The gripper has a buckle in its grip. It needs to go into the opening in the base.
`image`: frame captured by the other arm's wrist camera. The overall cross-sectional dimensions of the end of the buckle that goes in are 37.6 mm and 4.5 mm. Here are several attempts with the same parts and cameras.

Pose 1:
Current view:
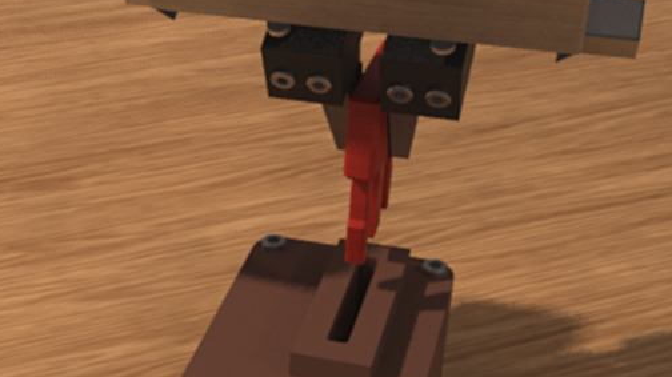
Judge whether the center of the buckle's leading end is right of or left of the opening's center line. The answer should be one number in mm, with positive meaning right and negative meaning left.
2.3
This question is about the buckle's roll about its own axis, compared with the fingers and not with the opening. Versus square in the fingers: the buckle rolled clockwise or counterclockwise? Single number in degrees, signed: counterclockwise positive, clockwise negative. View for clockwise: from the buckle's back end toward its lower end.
0.0
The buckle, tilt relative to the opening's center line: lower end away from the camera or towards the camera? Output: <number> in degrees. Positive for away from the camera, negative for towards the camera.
-2.8
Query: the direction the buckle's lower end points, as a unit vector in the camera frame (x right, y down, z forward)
[-0.01, 0.83, 0.55]
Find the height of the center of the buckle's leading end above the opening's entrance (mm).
8.4

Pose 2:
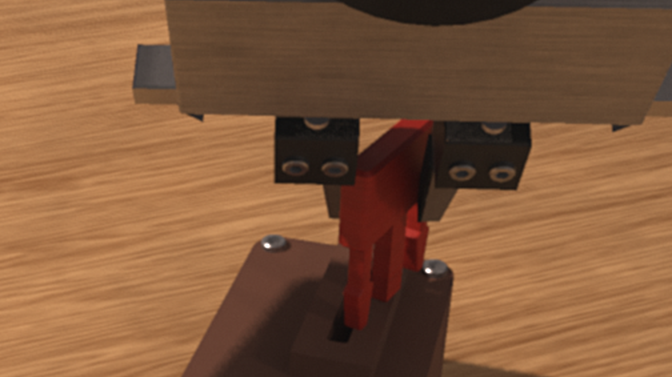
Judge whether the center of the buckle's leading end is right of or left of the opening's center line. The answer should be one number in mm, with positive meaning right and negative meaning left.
7.6
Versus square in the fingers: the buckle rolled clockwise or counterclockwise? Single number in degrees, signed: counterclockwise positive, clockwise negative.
-29.8
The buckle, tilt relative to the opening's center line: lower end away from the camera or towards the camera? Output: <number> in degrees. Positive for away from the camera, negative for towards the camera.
0.0
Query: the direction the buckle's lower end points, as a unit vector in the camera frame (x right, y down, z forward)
[0.01, 0.81, 0.59]
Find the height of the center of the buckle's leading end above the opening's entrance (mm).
0.2

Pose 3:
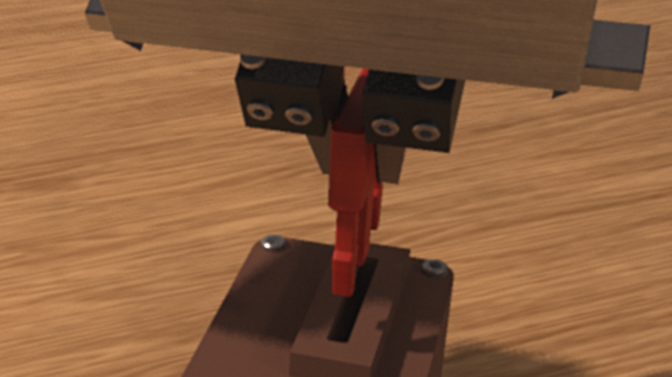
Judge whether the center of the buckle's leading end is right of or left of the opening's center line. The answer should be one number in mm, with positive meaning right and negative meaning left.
0.0
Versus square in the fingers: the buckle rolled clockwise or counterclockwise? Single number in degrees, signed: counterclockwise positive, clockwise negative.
0.0
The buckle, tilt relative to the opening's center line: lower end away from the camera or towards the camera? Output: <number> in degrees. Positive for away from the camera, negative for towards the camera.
0.0
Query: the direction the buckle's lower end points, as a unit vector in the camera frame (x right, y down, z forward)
[0.01, 0.81, 0.59]
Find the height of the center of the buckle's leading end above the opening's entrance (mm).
11.9

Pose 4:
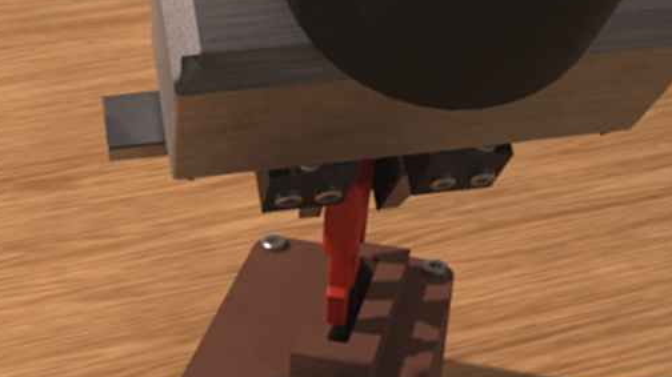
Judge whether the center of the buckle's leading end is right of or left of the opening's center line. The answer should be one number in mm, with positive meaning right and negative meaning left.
-2.2
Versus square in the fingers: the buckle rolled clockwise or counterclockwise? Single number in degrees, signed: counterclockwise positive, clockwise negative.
-22.9
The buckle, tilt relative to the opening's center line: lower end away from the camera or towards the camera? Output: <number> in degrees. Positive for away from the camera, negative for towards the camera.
8.8
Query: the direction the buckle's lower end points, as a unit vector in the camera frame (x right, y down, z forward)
[0.02, 0.71, 0.71]
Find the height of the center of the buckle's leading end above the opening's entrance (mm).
4.8
